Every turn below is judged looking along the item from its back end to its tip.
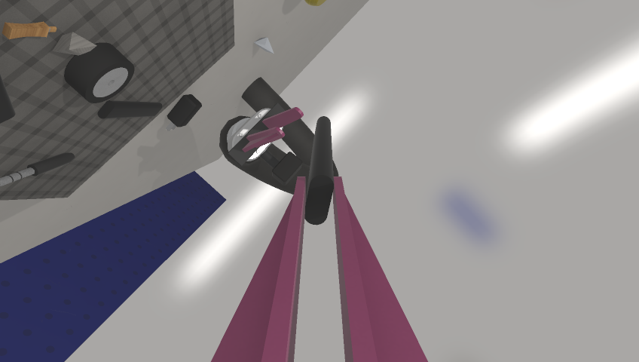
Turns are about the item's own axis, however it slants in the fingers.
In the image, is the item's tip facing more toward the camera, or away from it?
Away

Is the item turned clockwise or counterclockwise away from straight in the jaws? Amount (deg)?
Clockwise, 11°

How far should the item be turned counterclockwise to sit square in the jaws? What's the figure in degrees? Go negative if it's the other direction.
11
